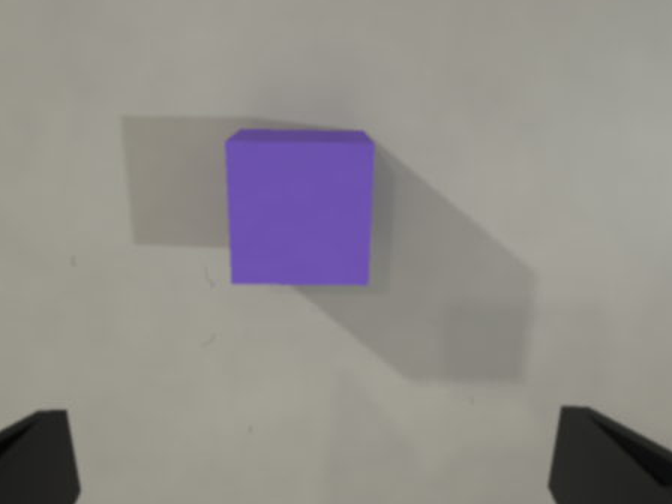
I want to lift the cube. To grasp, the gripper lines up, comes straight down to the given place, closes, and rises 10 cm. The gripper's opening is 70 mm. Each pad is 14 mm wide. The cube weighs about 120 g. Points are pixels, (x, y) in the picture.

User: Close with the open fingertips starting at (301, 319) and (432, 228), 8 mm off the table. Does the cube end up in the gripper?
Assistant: No.
